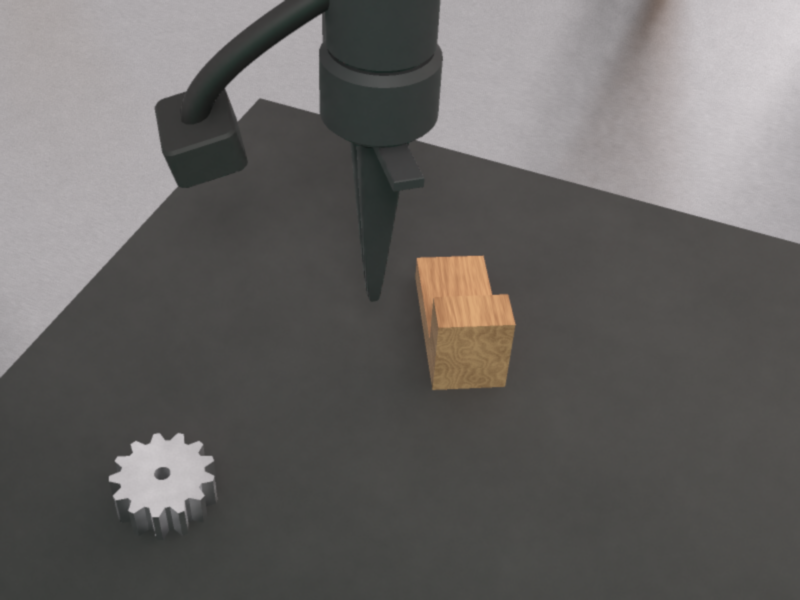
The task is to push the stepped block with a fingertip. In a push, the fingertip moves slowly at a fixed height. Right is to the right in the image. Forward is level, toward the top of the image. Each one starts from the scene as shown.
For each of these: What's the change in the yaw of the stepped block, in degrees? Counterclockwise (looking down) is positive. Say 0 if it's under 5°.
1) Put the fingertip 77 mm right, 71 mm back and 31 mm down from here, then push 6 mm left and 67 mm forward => 16
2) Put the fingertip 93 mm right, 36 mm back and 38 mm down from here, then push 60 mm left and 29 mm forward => -39
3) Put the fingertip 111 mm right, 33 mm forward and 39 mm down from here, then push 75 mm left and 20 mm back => 43
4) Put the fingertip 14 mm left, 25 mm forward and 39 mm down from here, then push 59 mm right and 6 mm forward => -19
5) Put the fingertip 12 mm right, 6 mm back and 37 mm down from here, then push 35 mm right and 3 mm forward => 17
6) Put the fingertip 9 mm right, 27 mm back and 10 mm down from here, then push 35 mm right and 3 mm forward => 12
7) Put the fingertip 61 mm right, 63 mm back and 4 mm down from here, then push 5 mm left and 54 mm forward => 0
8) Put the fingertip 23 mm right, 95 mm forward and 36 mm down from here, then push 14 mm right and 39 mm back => 0
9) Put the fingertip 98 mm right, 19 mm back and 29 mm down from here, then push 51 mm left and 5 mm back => -37
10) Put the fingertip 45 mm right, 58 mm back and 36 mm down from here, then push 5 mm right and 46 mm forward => 0
